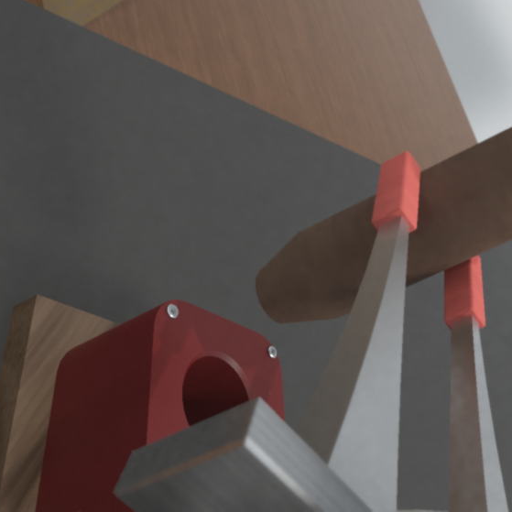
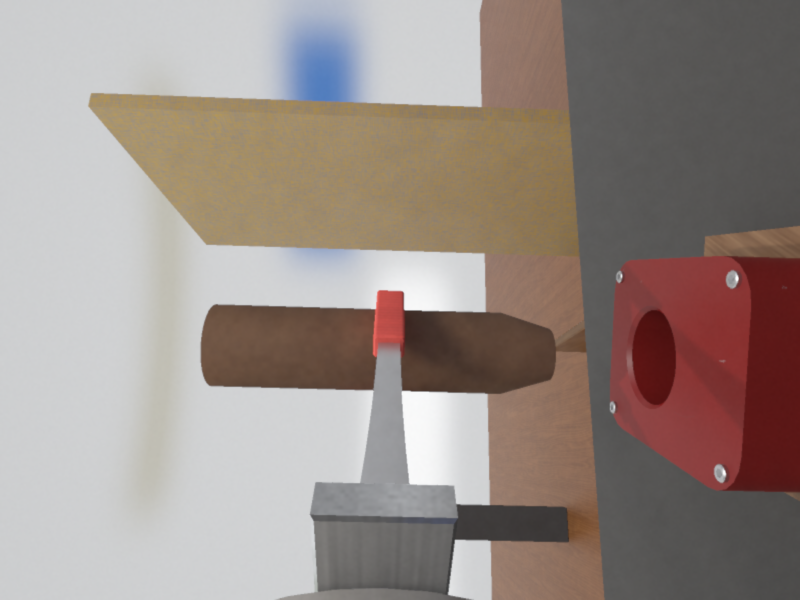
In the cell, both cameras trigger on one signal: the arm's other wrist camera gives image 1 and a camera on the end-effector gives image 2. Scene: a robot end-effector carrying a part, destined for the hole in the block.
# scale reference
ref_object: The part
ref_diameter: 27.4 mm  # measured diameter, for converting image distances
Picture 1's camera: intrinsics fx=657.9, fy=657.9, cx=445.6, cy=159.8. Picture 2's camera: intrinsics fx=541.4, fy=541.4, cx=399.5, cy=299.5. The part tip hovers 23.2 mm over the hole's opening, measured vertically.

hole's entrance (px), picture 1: (221, 402)
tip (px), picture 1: (274, 295)
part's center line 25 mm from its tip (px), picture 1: (345, 262)
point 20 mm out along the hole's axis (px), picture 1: (278, 377)
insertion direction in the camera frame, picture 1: [-0.87, 0.43, 0.23]
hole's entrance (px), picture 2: (649, 356)
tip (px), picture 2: (548, 354)
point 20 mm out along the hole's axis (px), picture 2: (582, 355)
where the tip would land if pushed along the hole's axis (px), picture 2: (616, 356)
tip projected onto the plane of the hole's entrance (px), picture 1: (213, 324)
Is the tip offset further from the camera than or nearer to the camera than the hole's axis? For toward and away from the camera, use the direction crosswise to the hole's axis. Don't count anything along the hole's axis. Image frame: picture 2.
further
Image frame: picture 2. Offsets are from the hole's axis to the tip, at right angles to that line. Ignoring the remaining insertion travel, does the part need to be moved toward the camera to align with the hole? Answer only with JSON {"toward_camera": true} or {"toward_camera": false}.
{"toward_camera": true}
